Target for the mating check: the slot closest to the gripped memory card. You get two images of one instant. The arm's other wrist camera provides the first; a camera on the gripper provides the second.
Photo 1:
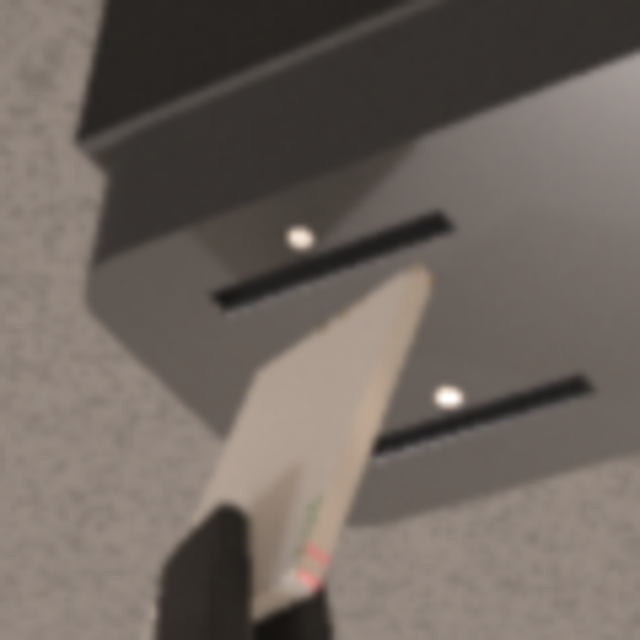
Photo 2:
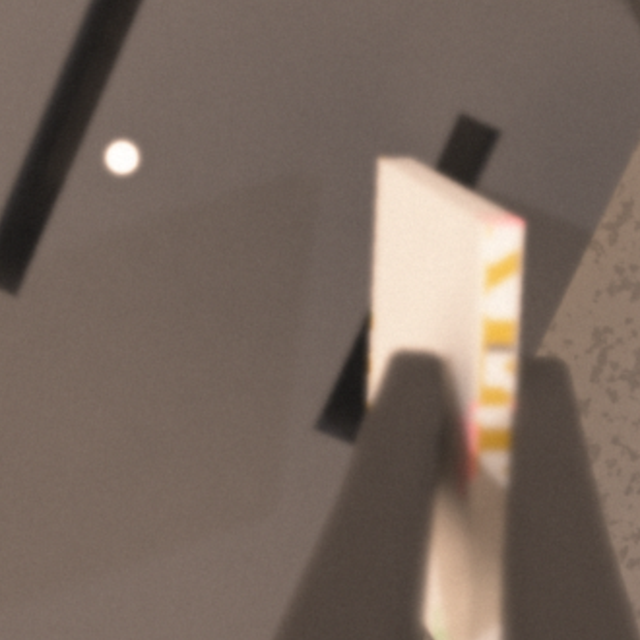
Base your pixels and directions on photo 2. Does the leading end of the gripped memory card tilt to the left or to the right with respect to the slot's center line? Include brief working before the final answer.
Leading end at [386, 338]
30 mm back along its center line: [483, 446]
If it were straight, that would be at [351, 502]
The difference has a component of 118.1 px to the right
At about 19.21 px/mm, that's 118.1 / 19.21 = 6.1 mm
Its rear end leans asin(6.1 / 30) = 12° that way, so its leading end points to the left
So: Left

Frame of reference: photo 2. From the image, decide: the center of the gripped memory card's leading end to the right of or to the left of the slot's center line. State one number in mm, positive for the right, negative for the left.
-0.6

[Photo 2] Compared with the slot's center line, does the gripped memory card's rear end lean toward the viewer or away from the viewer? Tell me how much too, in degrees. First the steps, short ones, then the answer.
Leading end at [386, 338]
30 mm back along its center line: [483, 446]
If it were straight, that would be at [351, 502]
The difference has a component of 75.5 px toward the viewer
At about 18.23 px/mm, that's 75.5 / 18.23 = 4.1 mm
Its rear end leans asin(4.1 / 30) = 8° that way, so its leading end points away from the viewer
So: Toward, 8°

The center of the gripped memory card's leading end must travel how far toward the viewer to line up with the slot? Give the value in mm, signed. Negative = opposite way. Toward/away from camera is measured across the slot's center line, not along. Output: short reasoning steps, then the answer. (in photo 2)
Photo 2: leading end at [386, 338], slot at [406, 283]
Photo 1: leading end at [342, 325], slot at [328, 265]
Let g be the gap along the axis, d the offset away from photo 2's camera, and s the offset to the right in photo 2
s ≈ -0.6 mm
In photo 2 it looks 3.8 mm out along the axis: 0.26 g + 0.96 d + 0.01 s = 3.8
In photo 1 it looks 5.1 mm out along the axis: 0.76 g - 0.48 d - 0.43 s = 5.1
Solving: g = 7.6 mm, d = 1.9 mm
So: 1.9

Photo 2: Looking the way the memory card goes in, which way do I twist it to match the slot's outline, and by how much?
Clockwise, 21°

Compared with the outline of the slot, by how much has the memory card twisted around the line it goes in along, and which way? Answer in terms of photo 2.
Anticlockwise, 21°.
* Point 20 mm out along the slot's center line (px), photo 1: [313, 448]
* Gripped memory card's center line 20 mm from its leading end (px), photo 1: [269, 505]
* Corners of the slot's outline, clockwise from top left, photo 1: [206, 296], [439, 211], [457, 232], [225, 315]
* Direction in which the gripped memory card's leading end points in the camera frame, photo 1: [0.35, -0.61, 0.71]
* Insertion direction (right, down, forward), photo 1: [0.11, -0.67, 0.73]
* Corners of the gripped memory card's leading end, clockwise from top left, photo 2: [378, 158], [410, 158], [394, 515], [363, 515]
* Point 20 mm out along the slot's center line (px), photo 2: [389, 369]
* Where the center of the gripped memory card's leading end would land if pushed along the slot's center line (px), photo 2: [393, 307]
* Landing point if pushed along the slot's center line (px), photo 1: [347, 259]
